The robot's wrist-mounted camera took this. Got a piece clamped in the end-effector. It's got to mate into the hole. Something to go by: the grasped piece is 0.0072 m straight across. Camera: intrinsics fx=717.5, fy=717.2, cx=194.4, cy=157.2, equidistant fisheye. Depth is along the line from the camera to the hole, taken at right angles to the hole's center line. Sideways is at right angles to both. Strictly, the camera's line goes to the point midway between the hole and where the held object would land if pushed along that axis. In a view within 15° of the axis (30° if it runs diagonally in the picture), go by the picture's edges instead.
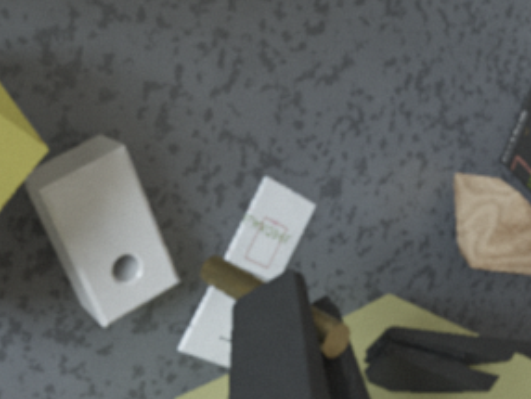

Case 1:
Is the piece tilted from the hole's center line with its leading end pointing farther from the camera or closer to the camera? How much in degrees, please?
6° closer
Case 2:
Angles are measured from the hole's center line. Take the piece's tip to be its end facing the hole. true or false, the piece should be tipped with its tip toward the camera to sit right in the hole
false
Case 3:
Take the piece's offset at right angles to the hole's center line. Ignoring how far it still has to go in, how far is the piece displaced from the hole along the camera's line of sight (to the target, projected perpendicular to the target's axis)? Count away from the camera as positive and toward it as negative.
+4.5 mm
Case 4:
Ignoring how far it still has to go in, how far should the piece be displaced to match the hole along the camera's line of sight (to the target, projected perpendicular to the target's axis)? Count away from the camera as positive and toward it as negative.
-4.5 mm
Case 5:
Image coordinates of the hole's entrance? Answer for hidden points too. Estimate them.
(126, 269)
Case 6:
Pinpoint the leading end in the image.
(213, 269)
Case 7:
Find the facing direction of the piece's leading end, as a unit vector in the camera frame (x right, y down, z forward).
[-0.56, -0.22, 0.80]
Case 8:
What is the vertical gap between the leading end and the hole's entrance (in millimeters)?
24.6
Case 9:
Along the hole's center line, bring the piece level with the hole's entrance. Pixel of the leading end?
(165, 240)
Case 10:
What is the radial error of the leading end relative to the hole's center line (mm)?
12.9
